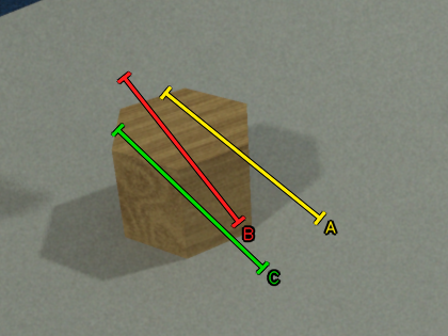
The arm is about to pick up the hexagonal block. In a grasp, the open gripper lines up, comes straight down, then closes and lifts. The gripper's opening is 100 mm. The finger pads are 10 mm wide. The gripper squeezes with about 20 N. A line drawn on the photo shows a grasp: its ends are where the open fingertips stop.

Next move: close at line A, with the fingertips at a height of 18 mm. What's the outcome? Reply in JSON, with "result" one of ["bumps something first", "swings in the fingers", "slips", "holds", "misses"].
{"result": "slips"}
